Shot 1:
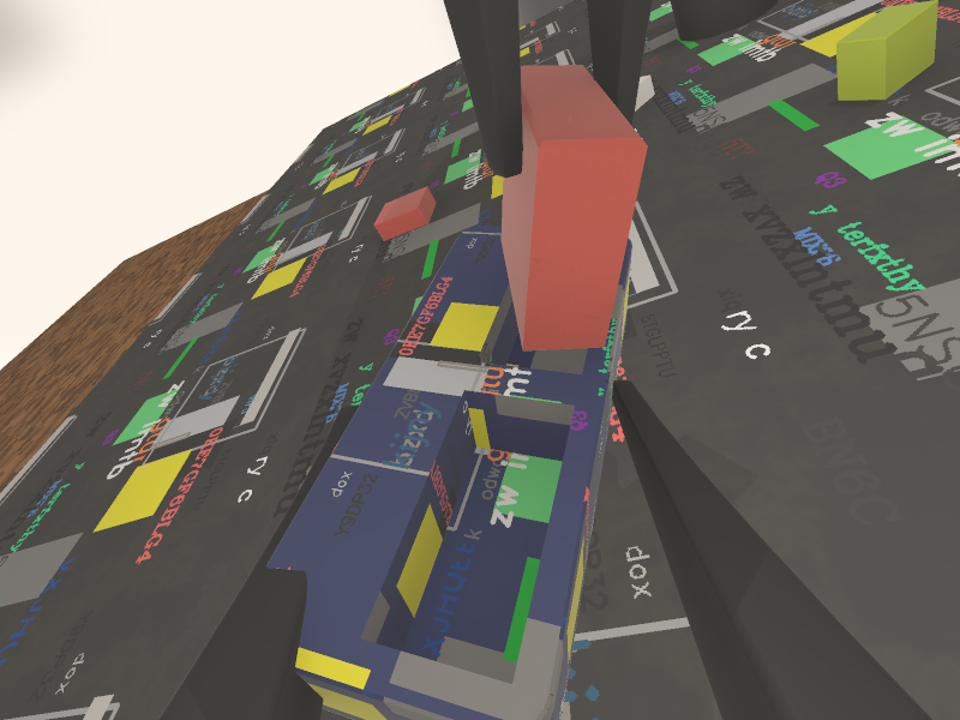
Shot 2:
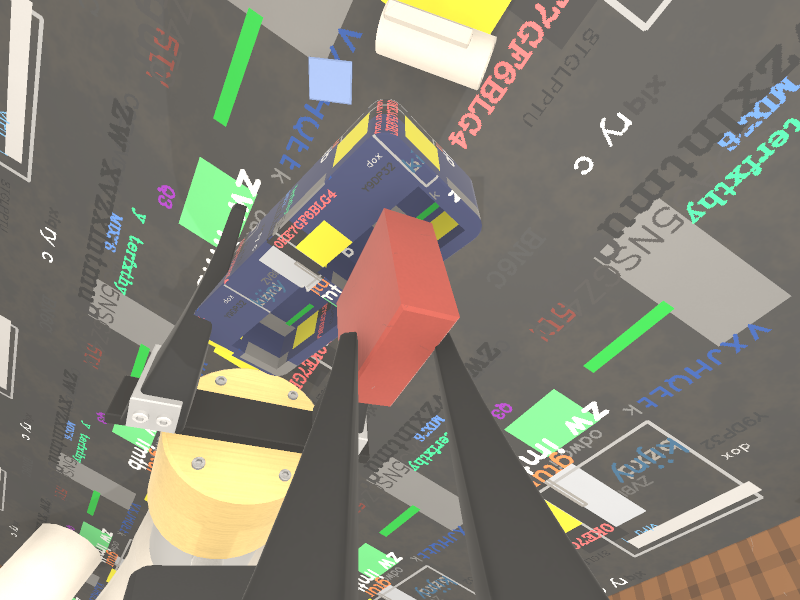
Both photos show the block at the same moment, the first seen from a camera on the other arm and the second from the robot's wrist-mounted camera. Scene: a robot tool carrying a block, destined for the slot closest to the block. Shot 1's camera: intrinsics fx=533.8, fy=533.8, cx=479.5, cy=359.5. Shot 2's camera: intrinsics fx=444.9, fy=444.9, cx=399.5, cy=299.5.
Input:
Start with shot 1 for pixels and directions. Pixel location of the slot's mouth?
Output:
(550, 296)

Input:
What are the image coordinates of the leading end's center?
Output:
(546, 290)

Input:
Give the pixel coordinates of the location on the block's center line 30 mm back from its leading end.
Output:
(562, 134)

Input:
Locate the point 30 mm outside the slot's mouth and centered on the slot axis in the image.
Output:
(544, 151)

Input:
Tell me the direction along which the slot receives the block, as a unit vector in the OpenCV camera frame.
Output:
[0.13, 0.71, 0.69]

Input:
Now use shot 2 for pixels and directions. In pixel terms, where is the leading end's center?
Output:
(380, 263)

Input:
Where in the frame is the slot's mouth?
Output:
(388, 252)

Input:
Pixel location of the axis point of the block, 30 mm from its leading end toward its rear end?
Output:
(393, 345)

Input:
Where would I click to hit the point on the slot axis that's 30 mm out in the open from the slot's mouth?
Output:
(385, 328)

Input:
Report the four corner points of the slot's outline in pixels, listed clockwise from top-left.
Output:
(317, 272), (418, 186), (465, 230), (364, 304)

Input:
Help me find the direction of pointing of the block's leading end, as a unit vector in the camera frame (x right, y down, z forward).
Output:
[-0.13, -0.71, 0.69]

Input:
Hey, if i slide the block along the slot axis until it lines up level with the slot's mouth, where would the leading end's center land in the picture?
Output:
(381, 256)

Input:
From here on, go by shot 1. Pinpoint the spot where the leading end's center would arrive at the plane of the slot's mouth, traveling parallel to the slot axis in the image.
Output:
(546, 304)

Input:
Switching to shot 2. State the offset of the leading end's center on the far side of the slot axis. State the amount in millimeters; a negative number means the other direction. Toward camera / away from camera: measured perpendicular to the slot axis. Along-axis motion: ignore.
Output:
1.7

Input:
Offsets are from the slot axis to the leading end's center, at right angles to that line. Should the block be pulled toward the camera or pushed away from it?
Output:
pulled

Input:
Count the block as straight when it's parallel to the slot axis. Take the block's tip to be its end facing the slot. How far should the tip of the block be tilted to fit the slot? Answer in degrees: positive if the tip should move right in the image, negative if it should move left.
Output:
+7°

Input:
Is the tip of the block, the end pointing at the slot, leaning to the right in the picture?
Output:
No

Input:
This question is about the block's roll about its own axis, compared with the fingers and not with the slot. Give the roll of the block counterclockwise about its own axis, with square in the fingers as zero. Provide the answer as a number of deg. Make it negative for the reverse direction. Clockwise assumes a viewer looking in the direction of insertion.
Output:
-28

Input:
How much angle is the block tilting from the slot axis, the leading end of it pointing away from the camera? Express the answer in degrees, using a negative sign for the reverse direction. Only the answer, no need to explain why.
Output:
-2

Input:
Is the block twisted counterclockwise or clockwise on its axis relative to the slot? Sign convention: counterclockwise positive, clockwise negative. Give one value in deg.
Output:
21

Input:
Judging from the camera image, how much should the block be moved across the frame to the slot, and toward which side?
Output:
2.0 mm toward the right

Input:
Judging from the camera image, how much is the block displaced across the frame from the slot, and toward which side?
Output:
2.0 mm toward the left
